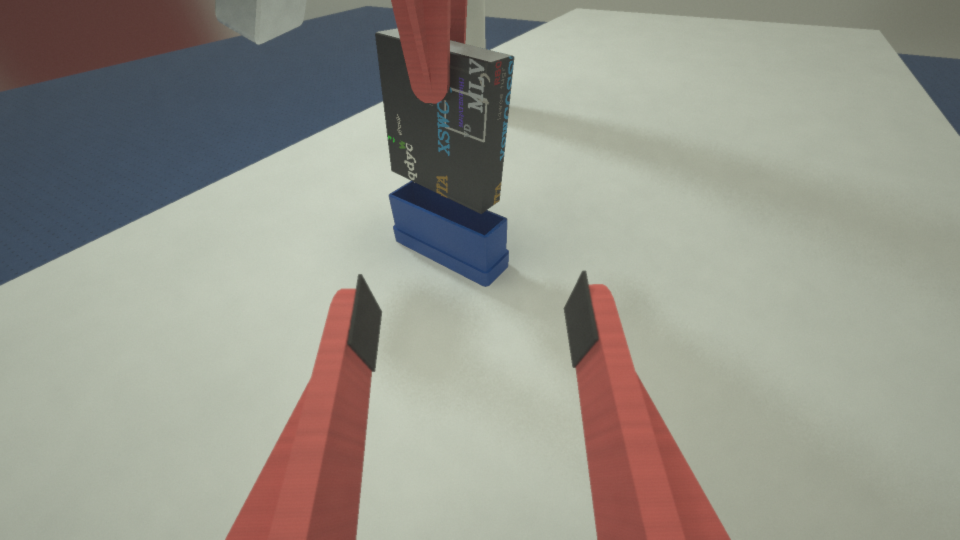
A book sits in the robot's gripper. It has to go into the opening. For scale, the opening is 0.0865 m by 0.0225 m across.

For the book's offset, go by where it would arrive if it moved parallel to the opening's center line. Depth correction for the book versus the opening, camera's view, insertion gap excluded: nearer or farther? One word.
nearer

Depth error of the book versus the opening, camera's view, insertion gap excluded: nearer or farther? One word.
farther

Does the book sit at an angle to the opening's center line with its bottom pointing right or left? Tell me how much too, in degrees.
4° left

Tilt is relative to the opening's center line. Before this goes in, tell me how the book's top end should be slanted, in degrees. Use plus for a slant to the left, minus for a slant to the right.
+4°

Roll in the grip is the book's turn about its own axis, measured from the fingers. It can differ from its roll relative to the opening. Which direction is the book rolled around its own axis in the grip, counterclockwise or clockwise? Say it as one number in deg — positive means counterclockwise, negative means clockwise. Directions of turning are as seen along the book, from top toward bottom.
-27
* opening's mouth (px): x=445, y=205
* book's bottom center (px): x=443, y=186
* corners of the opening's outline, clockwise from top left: x=391, y=194, x=412, y=181, x=504, y=218, x=484, y=235
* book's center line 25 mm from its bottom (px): x=442, y=153
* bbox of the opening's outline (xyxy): [391, 181, 504, 235]
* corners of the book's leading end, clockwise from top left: x=392, y=171, x=411, y=162, x=498, y=202, x=481, y=214
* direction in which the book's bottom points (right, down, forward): [-0.05, 0.73, 0.68]
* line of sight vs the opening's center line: 57°
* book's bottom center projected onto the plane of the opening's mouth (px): x=444, y=196
